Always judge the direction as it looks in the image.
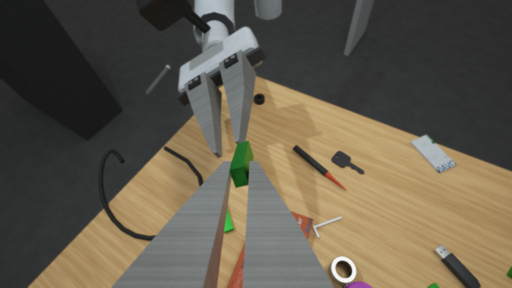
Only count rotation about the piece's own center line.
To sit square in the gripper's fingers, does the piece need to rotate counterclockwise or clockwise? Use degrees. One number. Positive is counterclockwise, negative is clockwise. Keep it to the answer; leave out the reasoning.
-17
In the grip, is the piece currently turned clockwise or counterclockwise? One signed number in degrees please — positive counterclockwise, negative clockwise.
17
